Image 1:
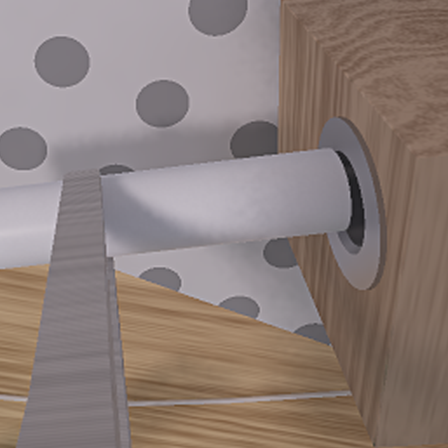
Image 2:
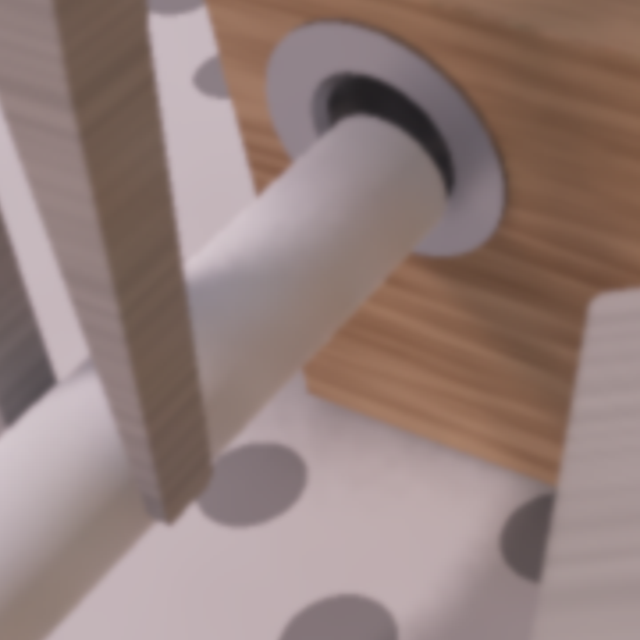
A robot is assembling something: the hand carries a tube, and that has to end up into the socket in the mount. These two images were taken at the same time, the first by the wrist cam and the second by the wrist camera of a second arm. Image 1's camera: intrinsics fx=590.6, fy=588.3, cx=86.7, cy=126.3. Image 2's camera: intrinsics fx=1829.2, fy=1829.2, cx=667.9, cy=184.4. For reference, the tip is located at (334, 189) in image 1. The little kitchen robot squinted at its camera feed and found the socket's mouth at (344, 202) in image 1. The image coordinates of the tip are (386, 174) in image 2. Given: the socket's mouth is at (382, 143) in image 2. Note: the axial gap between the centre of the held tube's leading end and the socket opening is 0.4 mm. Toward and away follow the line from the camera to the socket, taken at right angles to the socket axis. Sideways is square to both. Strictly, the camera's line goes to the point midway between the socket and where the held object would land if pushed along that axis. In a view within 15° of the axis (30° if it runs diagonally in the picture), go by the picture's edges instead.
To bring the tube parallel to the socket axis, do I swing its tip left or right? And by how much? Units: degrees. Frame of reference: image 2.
left, 1°
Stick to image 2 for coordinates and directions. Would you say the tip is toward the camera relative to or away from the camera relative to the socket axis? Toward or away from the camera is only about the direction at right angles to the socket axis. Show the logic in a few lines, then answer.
Image 2: tip at (386, 174), socket at (382, 143)
Image 1: tip at (334, 189), socket at (344, 202)
Let g be the gap along the axis, d the offset away from image 2's camera, and s the offset to the right in image 2
s ≈ 3.1 mm
In image 2 it looks 2.4 mm out along the axis: 0.8 g + 0.6 d = 2.4
In image 1 it looks -2.9 mm across the axis (down is positive): -0.98 d + 0.18 s = -2.9
Solving: g = 0.4 mm, d = 3.5 mm
=> away
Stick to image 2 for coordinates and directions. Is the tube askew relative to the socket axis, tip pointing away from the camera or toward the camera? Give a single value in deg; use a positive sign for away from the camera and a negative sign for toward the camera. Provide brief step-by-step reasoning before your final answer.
If it were straight, the tube would be seen about 54° from end-on
It's seen about 53° from end-on
Its rear end leans 54 - 53 = 1° toward the camera, so its tip points away from the camera
=> +1
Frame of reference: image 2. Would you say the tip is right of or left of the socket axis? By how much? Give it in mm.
right, 3.1 mm
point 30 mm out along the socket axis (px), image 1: (197, 216)
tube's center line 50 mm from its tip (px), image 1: (101, 216)
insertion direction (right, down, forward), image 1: [0.99, -0.11, -0.09]
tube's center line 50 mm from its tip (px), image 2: (120, 439)
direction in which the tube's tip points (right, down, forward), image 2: [0.46, -0.57, 0.68]
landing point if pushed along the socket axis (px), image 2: (388, 173)
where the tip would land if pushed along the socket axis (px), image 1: (336, 188)
